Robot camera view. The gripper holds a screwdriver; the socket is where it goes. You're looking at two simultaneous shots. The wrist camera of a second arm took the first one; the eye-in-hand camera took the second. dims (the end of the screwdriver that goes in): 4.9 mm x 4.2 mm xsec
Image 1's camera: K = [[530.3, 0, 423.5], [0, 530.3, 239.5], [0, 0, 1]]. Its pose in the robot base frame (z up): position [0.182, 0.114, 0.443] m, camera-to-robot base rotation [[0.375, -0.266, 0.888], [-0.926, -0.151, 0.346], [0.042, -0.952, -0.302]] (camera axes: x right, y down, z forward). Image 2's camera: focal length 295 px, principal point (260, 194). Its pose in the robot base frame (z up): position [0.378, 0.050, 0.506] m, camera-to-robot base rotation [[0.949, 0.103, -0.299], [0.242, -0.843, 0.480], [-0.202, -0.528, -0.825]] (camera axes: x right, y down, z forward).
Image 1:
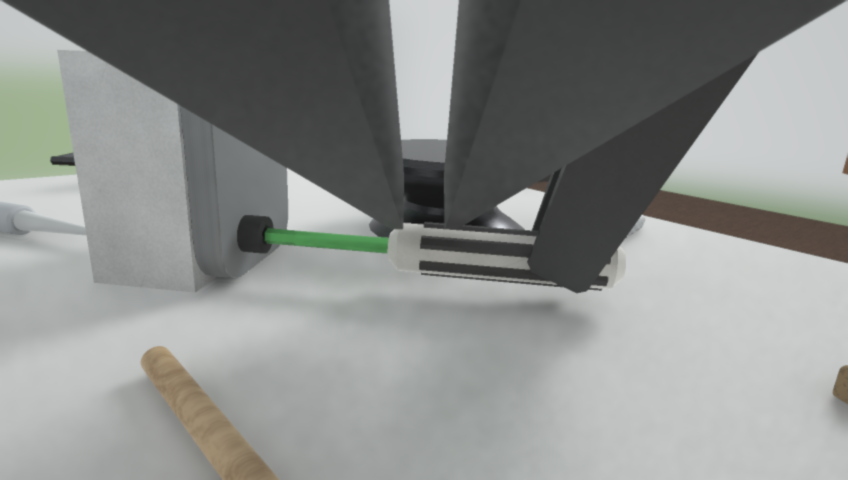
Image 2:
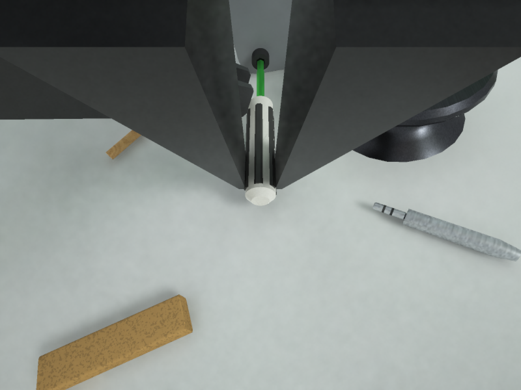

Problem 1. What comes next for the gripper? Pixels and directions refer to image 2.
Turn the screwdriver 12° counterclockwise, as seen from its tail end. Then slide it straight in.
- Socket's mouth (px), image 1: (266, 235)
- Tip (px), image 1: (266, 235)
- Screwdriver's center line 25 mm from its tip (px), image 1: (344, 242)
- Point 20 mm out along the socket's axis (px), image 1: (328, 240)
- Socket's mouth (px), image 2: (260, 62)
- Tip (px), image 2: (260, 62)
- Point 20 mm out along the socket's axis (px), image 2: (260, 81)
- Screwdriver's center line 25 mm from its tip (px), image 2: (260, 87)
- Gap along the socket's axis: 0 mm
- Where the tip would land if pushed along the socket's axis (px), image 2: (260, 62)
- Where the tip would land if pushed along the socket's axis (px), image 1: (266, 235)
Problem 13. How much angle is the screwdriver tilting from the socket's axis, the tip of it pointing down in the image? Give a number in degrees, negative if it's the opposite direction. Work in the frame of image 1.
0
